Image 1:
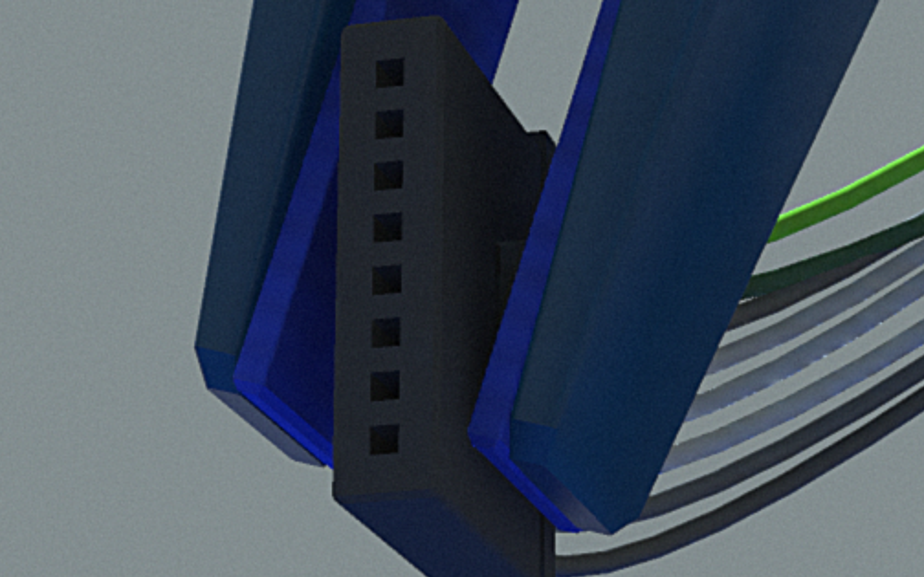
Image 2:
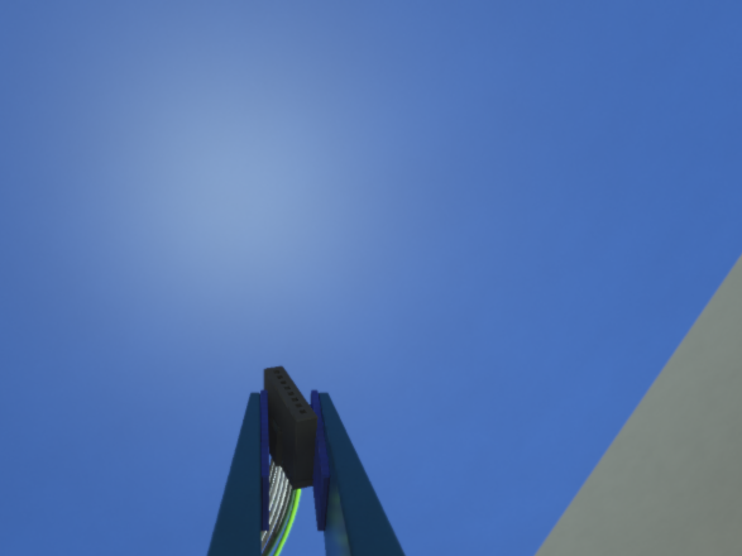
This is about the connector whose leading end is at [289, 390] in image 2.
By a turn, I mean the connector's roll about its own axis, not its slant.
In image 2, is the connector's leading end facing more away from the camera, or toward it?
toward

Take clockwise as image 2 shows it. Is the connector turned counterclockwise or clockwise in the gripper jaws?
counterclockwise
